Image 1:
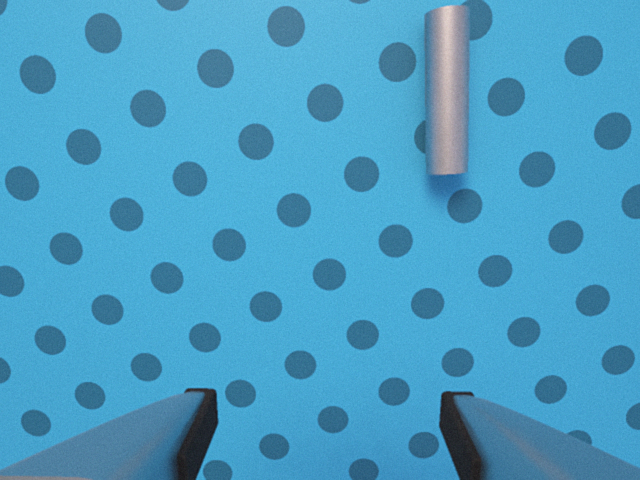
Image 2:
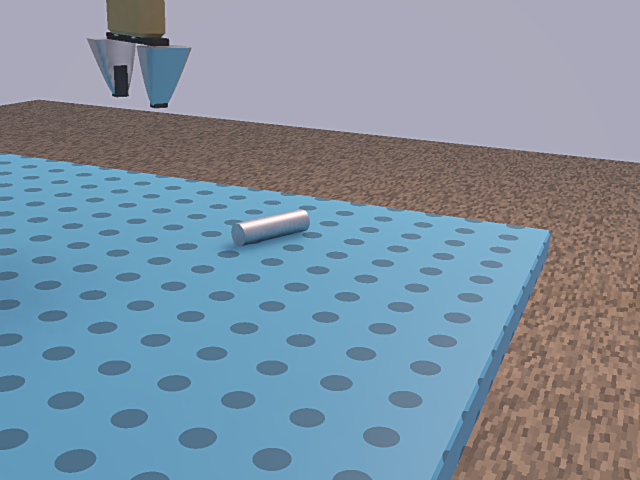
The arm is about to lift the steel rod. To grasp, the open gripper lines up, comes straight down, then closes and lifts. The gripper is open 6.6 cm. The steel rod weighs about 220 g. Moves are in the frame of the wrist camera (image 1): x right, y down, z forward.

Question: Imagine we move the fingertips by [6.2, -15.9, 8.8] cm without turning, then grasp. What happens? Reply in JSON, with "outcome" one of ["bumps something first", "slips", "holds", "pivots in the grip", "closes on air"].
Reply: {"outcome": "holds"}

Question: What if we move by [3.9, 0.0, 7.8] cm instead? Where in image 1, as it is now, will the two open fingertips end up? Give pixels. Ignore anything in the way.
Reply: [338, 342] and [476, 344]

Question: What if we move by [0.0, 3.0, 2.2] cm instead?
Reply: [233, 466] and [421, 469]

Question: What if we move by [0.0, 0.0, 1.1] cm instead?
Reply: [226, 394] and [429, 397]

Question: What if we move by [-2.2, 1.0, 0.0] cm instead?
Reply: [145, 438] and [365, 442]

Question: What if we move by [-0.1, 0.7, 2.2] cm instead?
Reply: [228, 402] and [417, 405]

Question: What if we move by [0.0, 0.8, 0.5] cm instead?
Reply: [221, 427] and [434, 430]
